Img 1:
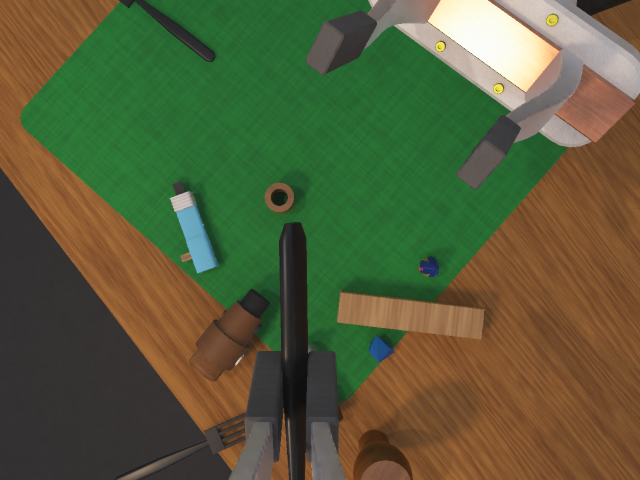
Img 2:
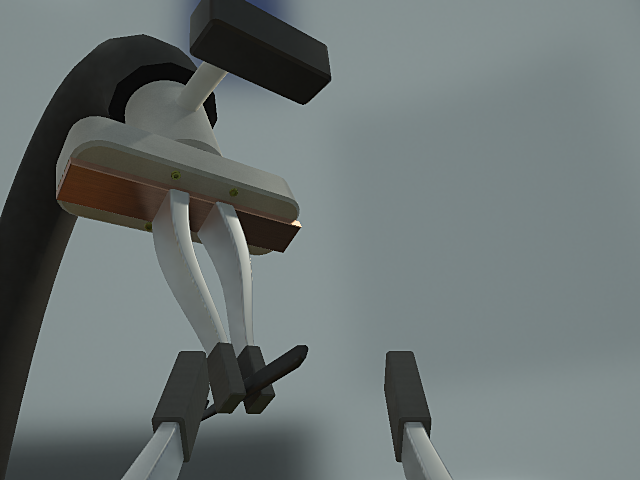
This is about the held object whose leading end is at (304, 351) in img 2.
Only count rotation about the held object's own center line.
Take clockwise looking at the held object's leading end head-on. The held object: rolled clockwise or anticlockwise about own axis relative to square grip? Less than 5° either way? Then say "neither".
Clockwise
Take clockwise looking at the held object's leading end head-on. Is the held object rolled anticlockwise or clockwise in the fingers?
Clockwise
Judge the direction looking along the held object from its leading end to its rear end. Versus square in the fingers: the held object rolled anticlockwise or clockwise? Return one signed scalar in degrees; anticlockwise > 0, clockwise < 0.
-28
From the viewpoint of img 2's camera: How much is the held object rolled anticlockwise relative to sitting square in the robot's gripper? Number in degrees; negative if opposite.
-28
